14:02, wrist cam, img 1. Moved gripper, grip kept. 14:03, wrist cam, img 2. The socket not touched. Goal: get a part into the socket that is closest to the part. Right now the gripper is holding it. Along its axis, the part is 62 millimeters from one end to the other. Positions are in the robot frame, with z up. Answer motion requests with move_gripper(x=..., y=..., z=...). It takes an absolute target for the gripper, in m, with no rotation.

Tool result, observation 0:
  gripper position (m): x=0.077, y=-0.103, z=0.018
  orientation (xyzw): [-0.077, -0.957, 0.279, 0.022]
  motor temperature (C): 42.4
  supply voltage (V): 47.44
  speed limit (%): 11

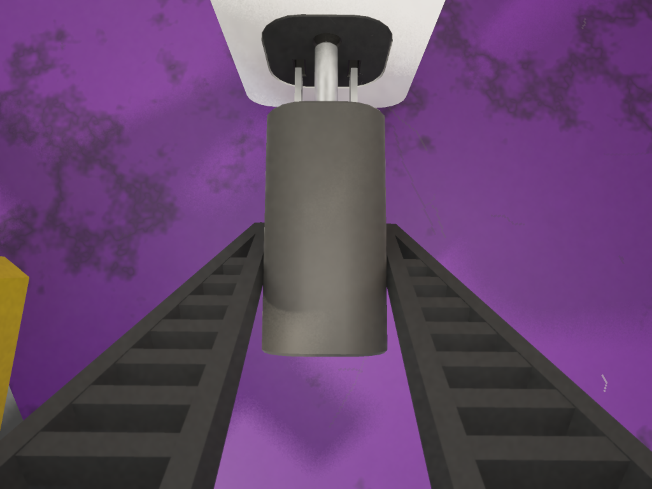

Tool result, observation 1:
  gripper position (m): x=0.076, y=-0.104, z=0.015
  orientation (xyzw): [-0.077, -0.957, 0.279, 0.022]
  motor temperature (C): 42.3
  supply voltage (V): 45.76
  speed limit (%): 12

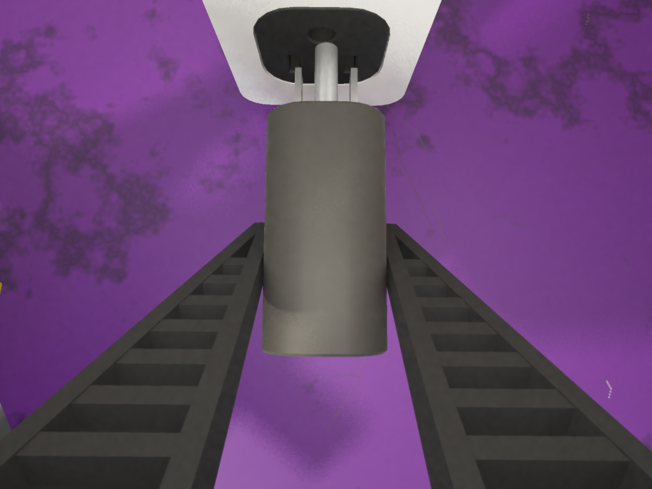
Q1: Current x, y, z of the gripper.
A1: x=0.076, y=-0.104, z=0.015
